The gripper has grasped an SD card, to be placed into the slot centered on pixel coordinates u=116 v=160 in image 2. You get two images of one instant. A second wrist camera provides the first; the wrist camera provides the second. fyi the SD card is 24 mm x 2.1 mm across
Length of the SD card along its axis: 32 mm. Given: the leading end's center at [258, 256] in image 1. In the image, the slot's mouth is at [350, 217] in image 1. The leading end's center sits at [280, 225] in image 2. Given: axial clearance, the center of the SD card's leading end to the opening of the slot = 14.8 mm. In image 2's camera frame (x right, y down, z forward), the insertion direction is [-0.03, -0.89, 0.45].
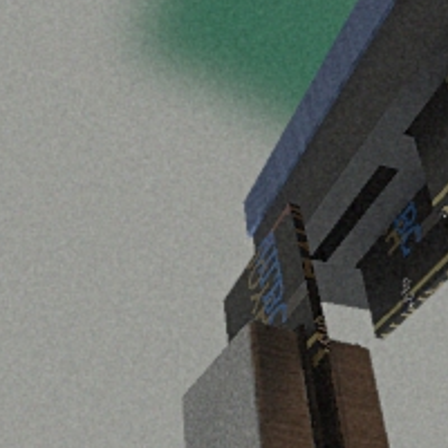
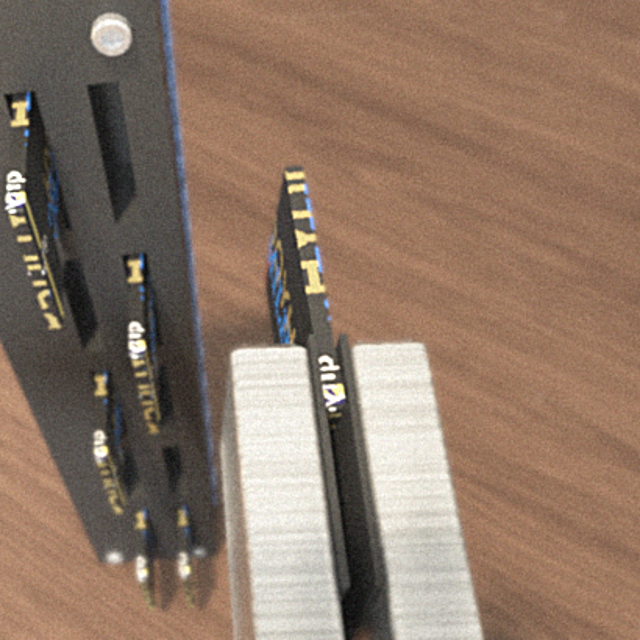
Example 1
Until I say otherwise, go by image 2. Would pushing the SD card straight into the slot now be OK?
Not yet. Tilt the SD card's back end 3 degrees left and 7 degrees closer to the camera, pivoting on its leading end. Turn it 5 degrees counterclockwise, as seen from its back end. Shift the SD card 22 mm left. Then push it straight in.
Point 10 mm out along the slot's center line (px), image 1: [359, 256]
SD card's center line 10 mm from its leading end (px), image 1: [264, 295]
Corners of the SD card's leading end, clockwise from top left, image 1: [288, 201], [299, 205], [232, 302], [223, 299]
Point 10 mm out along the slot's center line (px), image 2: [117, 214]
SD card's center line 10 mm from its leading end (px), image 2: [291, 291]
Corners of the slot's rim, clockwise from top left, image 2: [86, 84], [118, 81], [142, 223], [115, 225]
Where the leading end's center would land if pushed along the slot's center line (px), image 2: [271, 144]
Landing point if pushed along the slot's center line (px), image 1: [250, 195]
